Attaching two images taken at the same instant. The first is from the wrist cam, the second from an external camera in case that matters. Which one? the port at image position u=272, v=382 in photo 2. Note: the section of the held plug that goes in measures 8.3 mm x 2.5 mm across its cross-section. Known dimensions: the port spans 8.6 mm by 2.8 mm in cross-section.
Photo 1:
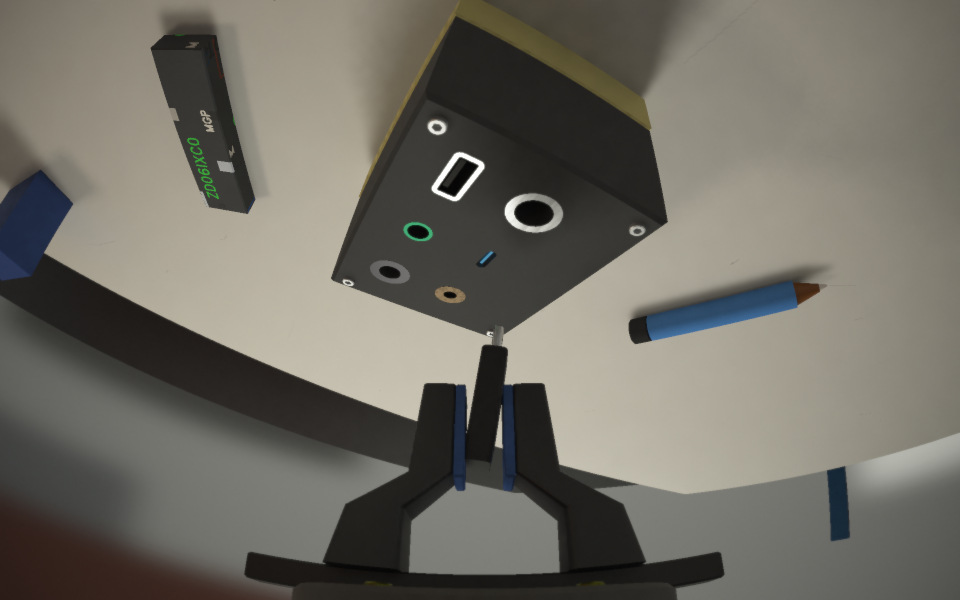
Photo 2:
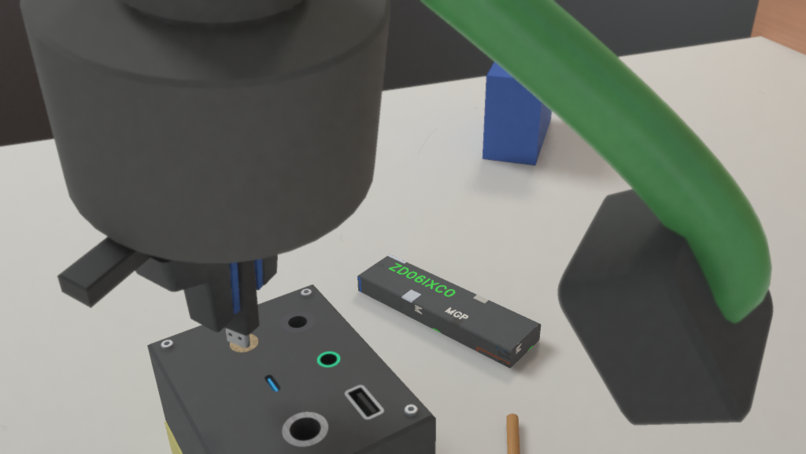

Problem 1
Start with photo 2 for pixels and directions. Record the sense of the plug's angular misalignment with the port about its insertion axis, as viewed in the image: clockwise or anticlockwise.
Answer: anticlockwise
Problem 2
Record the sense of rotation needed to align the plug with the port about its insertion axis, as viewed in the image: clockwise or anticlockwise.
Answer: clockwise
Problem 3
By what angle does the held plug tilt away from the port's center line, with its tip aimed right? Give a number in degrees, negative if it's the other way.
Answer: -2
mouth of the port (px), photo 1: [486, 259]
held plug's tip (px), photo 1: [498, 332]
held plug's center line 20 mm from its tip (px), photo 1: [487, 403]
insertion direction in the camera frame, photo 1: [0.11, -0.85, 0.51]
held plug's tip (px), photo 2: [238, 342]
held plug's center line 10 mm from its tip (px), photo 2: [235, 316]
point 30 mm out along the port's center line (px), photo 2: [262, 308]
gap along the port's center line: 18.2 mm
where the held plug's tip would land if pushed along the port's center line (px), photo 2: [245, 386]
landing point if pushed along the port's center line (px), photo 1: [505, 275]
